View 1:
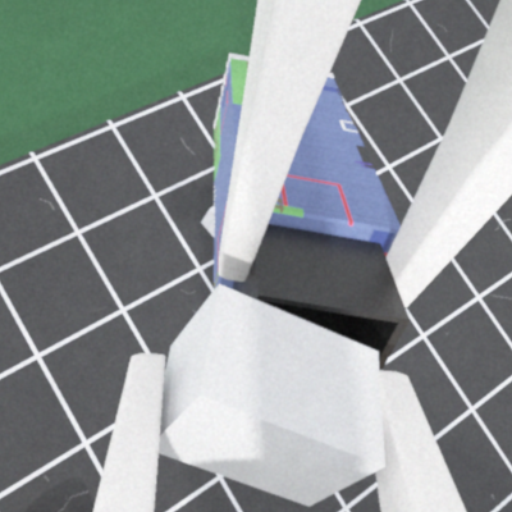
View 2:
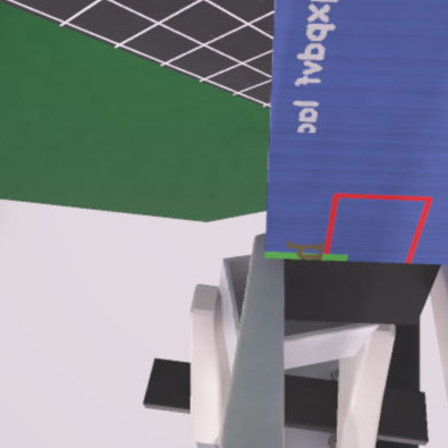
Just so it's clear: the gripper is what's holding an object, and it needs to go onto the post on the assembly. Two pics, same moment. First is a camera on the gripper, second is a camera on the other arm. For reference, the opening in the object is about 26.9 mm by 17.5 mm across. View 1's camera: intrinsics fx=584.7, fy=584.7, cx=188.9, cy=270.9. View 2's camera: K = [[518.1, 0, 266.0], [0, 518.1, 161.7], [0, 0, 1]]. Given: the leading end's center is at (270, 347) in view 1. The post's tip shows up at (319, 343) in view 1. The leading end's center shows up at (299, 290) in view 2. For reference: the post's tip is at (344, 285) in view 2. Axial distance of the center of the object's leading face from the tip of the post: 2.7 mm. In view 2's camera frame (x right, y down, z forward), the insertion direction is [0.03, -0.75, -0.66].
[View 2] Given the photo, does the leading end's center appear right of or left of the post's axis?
Left

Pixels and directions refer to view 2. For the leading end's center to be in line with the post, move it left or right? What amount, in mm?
Right, 9 mm

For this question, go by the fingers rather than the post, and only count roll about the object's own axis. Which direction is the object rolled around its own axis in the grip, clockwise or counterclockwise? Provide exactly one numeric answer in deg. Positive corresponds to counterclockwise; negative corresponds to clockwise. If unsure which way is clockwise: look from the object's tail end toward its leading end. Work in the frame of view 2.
-19

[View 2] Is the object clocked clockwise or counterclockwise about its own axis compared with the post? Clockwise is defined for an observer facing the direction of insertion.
Clockwise

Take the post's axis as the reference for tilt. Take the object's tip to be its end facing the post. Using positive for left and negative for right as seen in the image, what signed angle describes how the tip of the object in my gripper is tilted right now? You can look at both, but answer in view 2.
-8°

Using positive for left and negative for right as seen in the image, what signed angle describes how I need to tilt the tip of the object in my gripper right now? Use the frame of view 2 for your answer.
8°

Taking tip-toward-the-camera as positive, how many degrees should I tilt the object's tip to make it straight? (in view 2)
-9 degrees

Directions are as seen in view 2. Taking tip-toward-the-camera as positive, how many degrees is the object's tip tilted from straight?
9 degrees
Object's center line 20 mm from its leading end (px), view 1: (260, 456)
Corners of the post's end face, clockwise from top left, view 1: (258, 295), (410, 319), (373, 385), (235, 364)
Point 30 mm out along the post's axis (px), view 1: (350, 500)
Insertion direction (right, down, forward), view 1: [0.04, -0.61, 0.79]
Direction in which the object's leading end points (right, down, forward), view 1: [0.16, -0.72, 0.67]
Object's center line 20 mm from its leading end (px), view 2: (284, 325)
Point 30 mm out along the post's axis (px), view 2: (328, 358)
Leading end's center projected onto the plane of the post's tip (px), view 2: (300, 282)
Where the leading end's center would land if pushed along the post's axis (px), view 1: (269, 336)

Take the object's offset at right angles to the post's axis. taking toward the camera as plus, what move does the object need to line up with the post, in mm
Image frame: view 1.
-3 mm
